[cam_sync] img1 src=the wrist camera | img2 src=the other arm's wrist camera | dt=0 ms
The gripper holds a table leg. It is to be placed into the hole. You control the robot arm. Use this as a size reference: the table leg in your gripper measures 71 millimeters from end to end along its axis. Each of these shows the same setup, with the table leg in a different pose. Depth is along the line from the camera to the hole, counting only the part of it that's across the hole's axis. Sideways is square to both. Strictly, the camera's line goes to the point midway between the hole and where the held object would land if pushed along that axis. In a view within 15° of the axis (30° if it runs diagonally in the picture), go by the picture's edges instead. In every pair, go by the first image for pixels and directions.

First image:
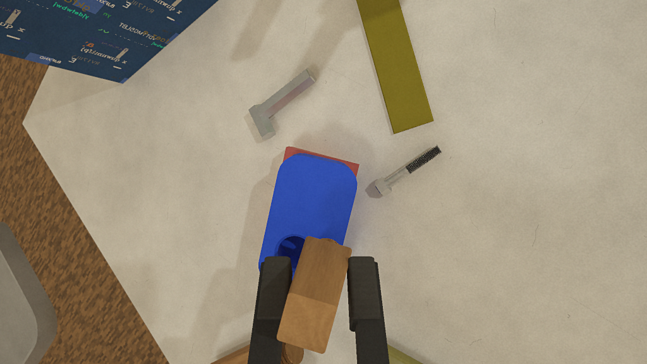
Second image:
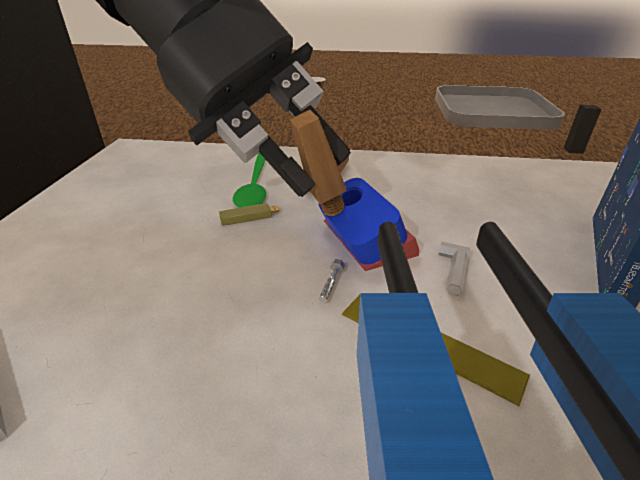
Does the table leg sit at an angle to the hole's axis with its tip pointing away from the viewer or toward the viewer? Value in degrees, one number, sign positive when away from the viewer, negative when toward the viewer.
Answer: 5.1
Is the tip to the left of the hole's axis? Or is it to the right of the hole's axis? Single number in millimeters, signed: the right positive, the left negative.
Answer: 15
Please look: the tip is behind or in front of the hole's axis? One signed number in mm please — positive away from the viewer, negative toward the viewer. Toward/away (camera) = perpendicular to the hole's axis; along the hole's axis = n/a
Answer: -2
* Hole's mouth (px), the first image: (294, 253)
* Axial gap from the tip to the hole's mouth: 2 mm

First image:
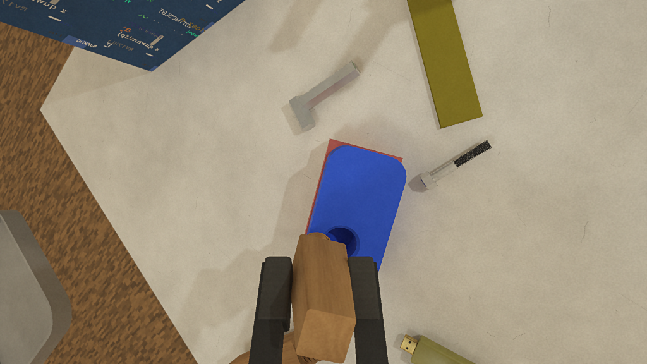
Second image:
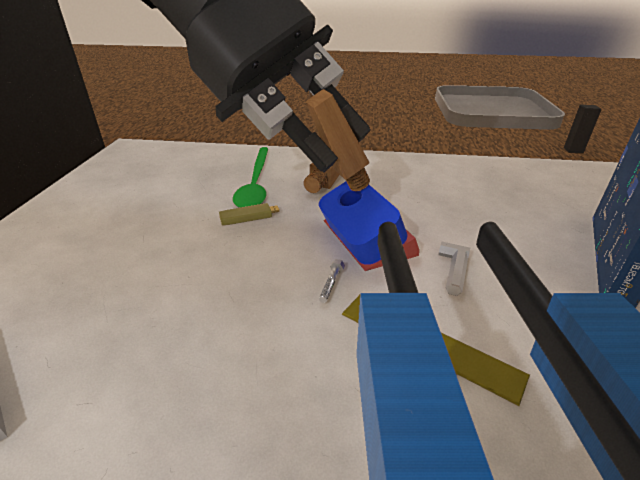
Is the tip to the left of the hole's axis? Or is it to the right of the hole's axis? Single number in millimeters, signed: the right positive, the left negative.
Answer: -12
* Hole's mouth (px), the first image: (340, 244)
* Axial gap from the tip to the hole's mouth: 2 mm

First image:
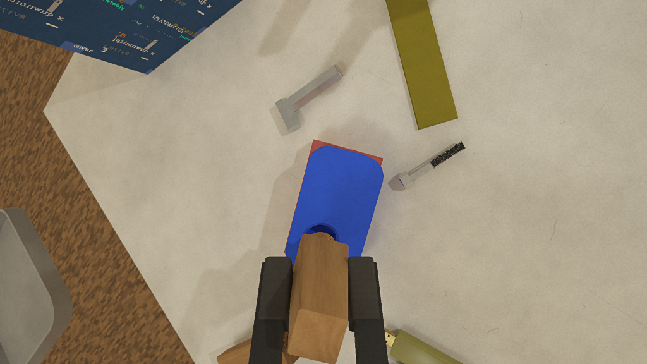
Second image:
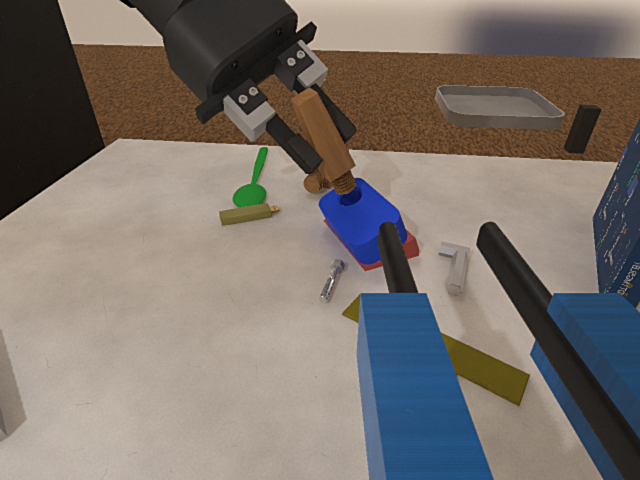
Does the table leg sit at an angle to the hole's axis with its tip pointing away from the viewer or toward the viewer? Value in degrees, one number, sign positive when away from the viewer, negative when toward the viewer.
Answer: 0.0
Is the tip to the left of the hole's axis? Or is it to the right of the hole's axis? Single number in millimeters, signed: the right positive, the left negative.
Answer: 0
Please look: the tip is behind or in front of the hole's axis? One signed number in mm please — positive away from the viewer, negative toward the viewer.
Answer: 0
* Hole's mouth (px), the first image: (320, 241)
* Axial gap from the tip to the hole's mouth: 9 mm

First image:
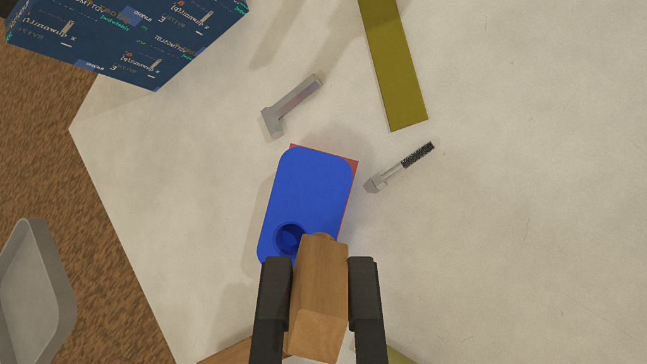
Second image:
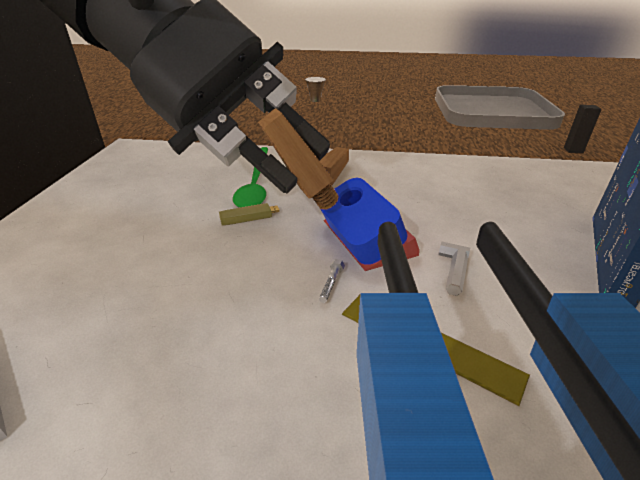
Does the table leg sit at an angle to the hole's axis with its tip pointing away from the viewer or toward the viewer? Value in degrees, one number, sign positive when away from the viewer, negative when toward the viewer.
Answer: -2.1
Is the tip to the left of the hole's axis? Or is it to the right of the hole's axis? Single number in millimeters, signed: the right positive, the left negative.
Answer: 14
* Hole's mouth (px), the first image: (290, 240)
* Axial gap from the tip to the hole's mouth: 9 mm
